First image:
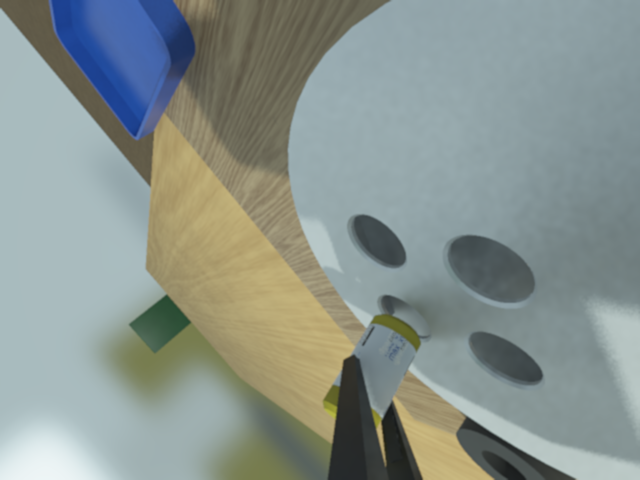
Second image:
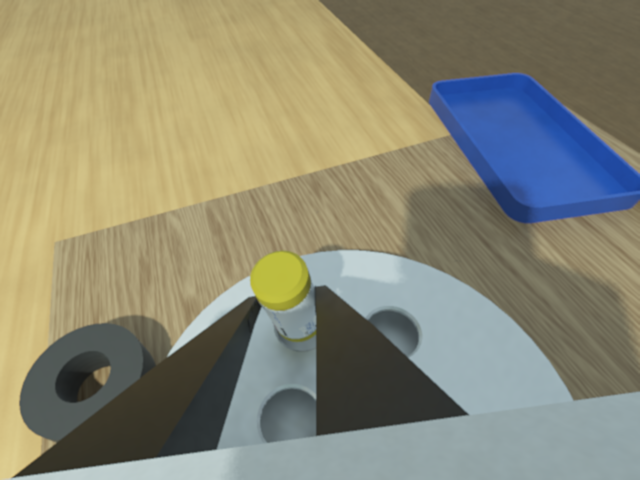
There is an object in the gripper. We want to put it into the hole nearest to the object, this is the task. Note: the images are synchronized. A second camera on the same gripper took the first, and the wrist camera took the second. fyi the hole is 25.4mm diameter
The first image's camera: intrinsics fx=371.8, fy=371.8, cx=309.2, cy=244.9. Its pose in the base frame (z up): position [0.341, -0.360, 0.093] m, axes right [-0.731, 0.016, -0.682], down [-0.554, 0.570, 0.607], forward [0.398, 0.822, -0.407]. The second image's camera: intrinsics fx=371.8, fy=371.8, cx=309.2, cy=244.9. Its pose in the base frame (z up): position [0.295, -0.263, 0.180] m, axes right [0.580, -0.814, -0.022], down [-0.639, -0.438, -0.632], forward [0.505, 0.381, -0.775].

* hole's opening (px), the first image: (403, 318)
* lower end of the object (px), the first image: (398, 327)
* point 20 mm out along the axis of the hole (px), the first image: (374, 352)
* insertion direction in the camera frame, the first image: [0.68, -0.61, 0.41]
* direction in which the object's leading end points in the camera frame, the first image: [0.56, -0.72, 0.41]
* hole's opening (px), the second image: (302, 324)
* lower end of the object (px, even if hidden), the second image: (300, 320)
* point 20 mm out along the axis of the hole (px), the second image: (300, 302)
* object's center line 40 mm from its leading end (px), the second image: (280, 279)
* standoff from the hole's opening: 4 mm
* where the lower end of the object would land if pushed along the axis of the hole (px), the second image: (300, 324)
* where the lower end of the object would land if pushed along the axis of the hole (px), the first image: (404, 320)
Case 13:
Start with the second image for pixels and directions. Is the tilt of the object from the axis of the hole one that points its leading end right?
yes
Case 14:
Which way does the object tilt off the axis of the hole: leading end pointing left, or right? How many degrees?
right, 9°
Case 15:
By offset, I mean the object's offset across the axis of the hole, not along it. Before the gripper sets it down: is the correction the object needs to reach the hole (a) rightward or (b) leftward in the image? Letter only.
a
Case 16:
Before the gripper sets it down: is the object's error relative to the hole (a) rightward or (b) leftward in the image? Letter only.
b
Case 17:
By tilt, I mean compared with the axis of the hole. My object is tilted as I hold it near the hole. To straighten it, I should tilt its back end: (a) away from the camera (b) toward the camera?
a
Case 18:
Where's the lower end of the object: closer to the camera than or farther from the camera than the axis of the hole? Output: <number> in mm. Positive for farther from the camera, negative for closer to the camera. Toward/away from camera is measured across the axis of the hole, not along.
0
